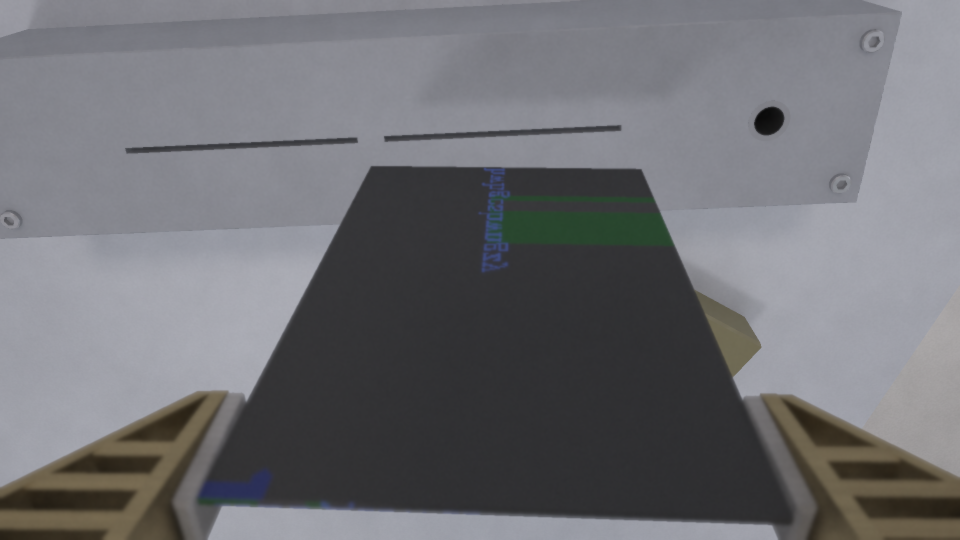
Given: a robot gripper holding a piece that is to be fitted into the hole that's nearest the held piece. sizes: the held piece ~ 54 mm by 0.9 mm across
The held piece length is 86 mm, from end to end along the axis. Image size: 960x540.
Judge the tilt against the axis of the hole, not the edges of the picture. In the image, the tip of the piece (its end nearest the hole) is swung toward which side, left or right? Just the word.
right
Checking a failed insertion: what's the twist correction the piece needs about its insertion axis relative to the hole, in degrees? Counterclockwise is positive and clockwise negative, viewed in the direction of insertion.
2°
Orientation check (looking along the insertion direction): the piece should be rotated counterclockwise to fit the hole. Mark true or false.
True
